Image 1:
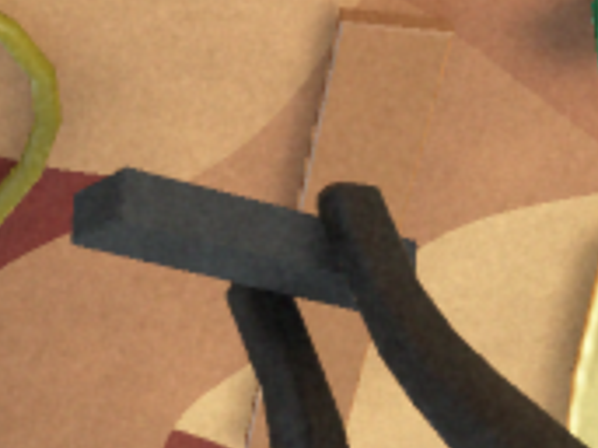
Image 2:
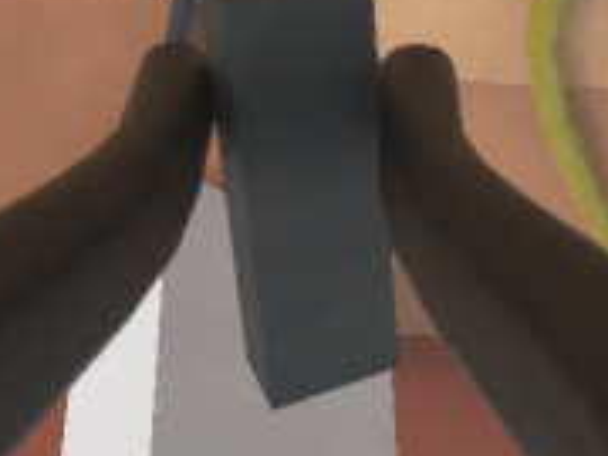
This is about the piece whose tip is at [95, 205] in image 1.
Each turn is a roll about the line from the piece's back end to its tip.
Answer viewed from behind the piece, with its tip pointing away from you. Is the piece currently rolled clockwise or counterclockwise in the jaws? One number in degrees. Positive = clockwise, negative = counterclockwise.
-22.8
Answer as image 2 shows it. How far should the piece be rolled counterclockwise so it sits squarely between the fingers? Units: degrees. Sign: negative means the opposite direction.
-22.8
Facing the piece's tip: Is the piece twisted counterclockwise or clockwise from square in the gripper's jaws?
Clockwise
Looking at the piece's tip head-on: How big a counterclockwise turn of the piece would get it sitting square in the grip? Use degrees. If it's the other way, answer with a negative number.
22.8
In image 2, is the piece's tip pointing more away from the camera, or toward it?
Away
